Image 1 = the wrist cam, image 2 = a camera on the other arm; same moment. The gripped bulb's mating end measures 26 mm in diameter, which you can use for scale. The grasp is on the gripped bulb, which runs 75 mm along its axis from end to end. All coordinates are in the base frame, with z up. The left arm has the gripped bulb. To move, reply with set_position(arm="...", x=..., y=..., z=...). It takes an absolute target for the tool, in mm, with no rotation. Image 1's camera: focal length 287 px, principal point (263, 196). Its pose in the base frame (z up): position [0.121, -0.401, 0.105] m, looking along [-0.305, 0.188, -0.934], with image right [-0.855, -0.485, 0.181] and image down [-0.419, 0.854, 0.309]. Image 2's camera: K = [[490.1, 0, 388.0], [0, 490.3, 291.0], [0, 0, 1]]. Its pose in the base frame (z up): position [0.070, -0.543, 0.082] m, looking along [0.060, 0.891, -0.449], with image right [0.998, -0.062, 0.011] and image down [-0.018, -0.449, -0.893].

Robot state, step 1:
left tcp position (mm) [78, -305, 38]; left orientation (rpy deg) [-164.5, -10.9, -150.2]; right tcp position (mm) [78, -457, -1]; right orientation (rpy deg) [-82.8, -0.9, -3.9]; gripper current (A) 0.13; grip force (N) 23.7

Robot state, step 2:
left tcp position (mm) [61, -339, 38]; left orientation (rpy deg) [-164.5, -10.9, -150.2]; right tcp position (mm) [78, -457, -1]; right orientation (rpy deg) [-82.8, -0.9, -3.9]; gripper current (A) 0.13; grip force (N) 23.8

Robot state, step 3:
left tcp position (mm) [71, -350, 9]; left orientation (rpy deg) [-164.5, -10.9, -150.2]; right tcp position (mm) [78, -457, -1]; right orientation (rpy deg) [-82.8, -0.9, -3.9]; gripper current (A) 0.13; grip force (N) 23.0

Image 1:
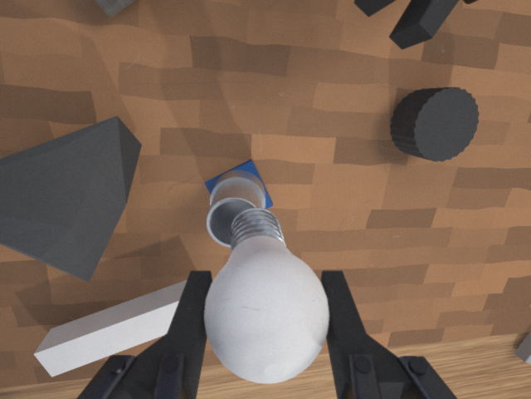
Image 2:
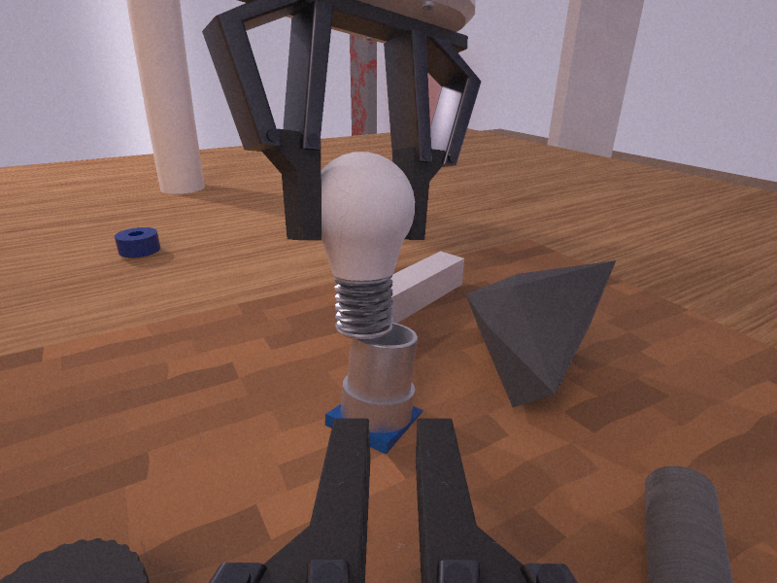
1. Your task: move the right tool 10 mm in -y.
set_position(arm="right", x=78, y=-467, z=-1)
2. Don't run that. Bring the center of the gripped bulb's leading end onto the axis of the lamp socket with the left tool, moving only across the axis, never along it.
set_position(arm="left", x=81, y=-345, z=7)
